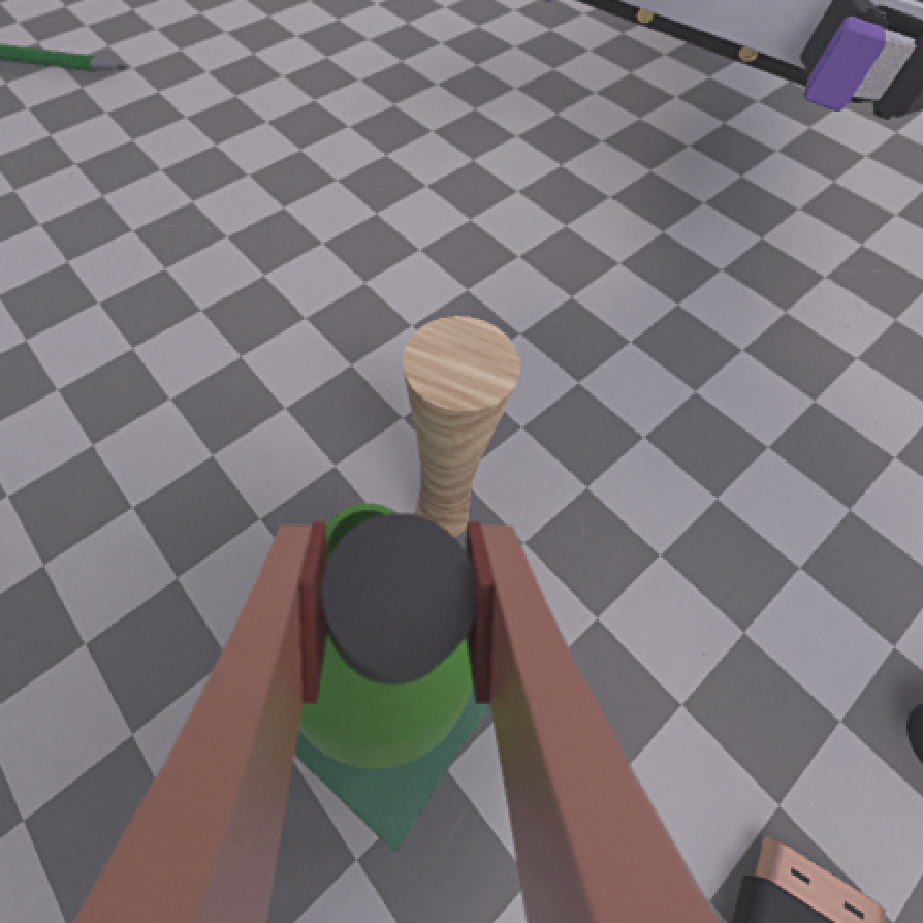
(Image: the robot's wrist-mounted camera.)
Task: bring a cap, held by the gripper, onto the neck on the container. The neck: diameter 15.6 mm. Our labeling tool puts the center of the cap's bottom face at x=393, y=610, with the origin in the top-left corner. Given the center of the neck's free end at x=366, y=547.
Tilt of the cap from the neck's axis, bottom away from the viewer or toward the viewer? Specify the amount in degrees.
8 degrees away
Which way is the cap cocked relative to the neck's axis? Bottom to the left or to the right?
Left
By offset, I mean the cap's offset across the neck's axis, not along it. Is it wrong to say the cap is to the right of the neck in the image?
No
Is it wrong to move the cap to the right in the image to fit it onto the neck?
Yes
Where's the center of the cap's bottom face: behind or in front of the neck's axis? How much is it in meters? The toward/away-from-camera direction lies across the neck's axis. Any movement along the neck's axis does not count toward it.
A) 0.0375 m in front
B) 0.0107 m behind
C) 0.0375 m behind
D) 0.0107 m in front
D
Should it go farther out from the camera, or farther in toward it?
Farther out from the camera, 10.7 mm.
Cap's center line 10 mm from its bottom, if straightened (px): x=392, y=588
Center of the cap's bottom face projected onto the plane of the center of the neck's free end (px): x=393, y=613
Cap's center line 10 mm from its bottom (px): x=397, y=598
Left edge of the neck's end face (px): x=318, y=550
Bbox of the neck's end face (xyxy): [318, 502, 415, 596]
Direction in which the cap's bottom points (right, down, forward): [-0.06, 0.50, 0.86]
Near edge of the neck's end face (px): x=369, y=596
